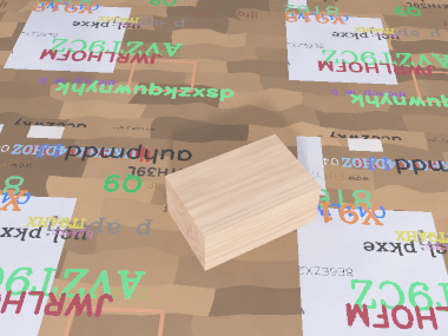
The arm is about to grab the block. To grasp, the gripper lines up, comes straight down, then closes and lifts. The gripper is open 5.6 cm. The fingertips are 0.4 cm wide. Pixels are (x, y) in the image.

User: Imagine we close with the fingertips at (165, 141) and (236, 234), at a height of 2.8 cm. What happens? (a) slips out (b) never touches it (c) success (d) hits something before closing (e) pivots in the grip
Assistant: b
